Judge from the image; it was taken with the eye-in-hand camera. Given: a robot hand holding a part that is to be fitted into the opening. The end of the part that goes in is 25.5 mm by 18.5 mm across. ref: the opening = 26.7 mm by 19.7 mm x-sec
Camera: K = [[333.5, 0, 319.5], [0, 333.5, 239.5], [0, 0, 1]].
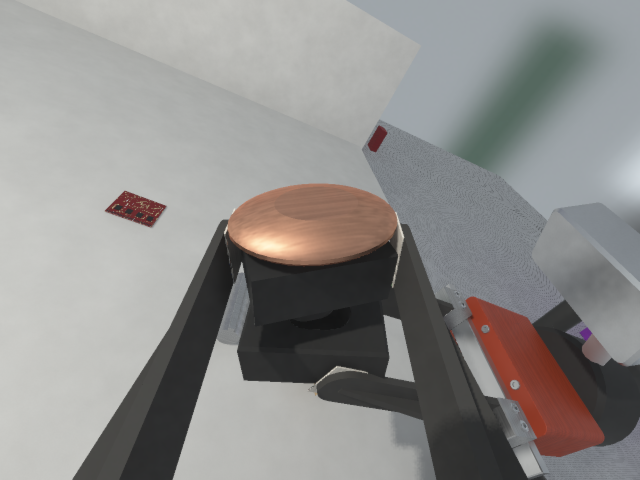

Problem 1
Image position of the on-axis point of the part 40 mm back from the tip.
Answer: (315, 225)
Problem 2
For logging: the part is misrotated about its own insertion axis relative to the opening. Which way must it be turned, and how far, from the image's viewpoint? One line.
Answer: clockwise 19.9 degrees
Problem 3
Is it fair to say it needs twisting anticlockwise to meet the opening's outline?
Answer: No
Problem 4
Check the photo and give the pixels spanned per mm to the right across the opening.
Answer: 2.4
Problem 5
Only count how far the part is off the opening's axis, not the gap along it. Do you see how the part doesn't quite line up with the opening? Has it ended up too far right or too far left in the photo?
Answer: It's ended up too far left.
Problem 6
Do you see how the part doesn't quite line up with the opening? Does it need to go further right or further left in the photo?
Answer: It needs to go further right.
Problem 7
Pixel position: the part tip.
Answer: (309, 306)
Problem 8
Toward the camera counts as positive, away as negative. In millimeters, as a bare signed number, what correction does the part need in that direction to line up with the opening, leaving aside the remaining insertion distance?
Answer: -1.4
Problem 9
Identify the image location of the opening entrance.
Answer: (318, 309)
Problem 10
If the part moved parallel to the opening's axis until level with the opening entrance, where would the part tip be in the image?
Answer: (309, 311)
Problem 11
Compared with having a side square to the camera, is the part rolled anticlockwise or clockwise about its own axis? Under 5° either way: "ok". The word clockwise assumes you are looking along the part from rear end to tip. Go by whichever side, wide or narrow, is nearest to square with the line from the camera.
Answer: Anticlockwise
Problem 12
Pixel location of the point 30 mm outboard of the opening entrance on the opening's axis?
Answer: (319, 253)
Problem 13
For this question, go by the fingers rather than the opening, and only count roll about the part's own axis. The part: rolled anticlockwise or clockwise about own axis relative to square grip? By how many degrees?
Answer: Anticlockwise, 18.6°
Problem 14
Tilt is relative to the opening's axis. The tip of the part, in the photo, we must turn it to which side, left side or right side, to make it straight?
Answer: right
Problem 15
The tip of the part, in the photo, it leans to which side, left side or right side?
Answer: left
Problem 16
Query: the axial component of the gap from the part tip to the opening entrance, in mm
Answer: 3.5 mm
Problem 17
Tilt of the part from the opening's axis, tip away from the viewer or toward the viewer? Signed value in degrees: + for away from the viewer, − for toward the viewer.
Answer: 0.2
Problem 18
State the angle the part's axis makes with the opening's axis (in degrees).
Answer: 2.9°
